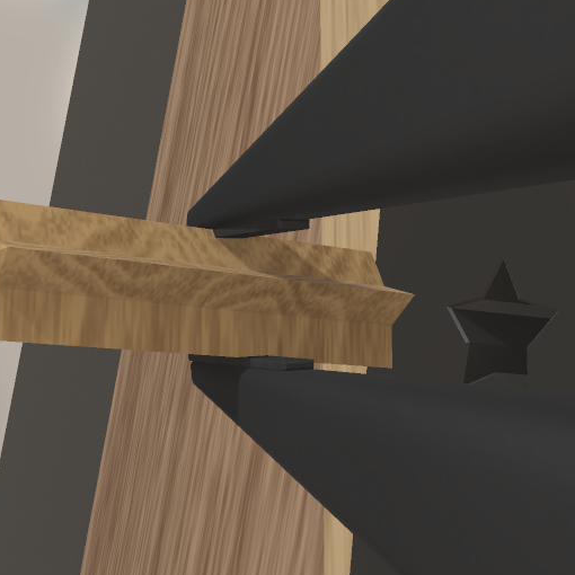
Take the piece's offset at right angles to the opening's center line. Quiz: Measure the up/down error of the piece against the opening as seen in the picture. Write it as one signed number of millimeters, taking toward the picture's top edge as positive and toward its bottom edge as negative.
+1 mm
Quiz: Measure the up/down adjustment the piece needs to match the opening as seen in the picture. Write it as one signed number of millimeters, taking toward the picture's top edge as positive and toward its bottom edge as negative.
-1 mm
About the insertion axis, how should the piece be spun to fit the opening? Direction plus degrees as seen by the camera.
CW 2°
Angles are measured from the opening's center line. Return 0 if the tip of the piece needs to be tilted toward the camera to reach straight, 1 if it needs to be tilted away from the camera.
0
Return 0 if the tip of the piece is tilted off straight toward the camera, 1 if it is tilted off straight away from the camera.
1
